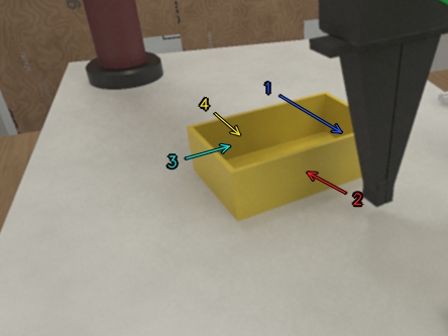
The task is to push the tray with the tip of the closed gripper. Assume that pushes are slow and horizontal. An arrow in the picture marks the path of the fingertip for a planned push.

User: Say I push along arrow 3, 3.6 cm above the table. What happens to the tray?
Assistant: It slides along with almost no turn.
